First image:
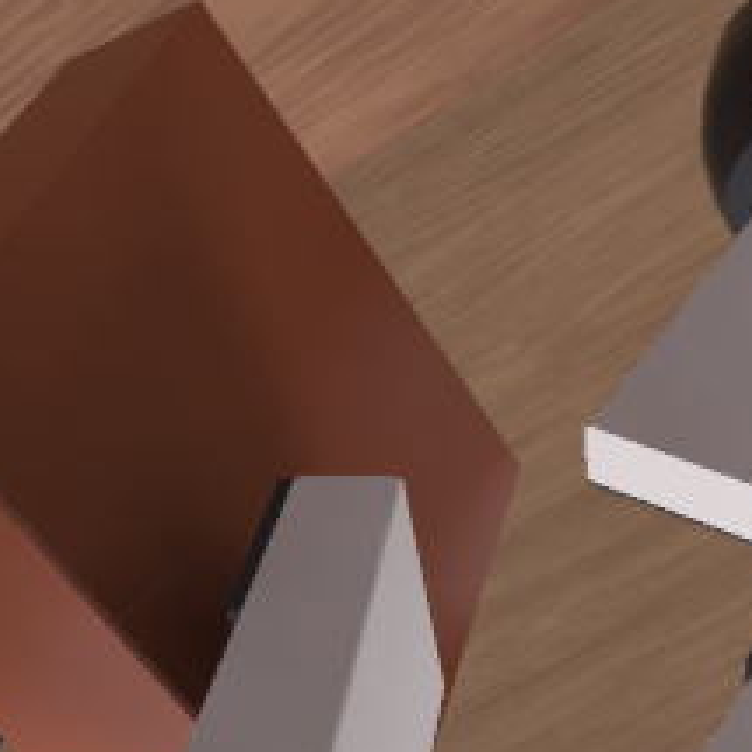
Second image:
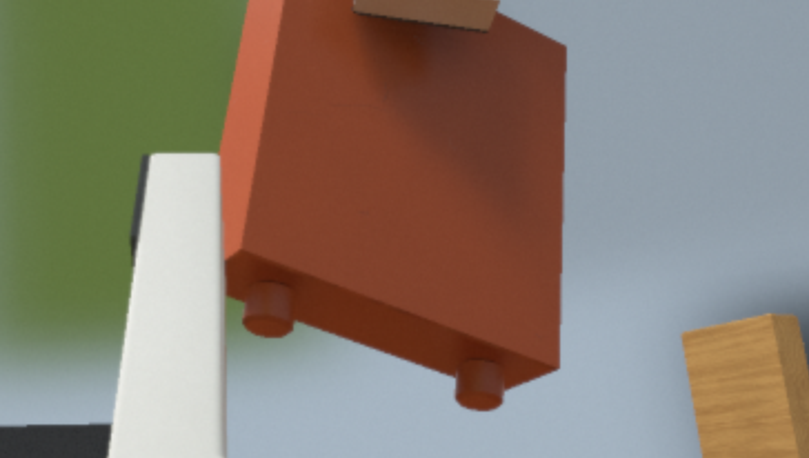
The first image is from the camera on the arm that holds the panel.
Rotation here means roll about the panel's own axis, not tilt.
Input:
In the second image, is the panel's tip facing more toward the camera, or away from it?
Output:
Toward
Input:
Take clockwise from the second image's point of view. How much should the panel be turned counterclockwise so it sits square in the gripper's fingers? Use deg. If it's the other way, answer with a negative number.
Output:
24.2
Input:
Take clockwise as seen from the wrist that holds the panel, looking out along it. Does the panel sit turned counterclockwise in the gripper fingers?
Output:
Yes
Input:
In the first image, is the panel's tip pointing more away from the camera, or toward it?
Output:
Away
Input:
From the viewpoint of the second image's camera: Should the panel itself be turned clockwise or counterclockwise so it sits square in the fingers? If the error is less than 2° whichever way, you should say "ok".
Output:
Counterclockwise
